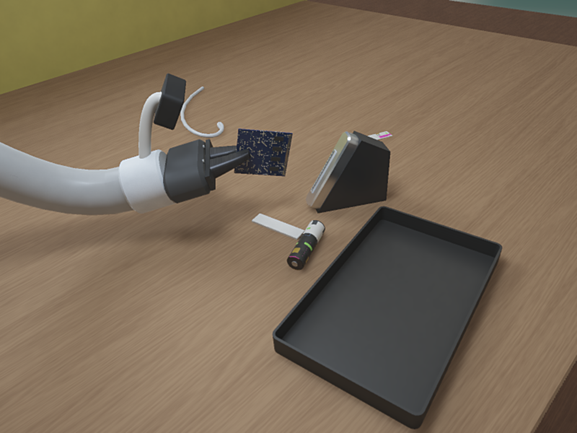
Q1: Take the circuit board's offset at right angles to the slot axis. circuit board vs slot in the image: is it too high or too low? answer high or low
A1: high
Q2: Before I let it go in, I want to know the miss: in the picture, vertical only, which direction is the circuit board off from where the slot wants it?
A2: Up
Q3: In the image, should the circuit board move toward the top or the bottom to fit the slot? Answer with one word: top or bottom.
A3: bottom
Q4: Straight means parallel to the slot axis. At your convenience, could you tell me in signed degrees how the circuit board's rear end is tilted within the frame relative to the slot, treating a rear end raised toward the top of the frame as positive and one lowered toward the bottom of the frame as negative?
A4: -14.2°
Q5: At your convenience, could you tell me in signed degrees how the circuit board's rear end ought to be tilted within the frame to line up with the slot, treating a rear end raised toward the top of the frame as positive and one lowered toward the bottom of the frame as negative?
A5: +14.2°
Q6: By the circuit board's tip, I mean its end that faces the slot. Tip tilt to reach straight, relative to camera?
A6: 11.7° away from the camera.
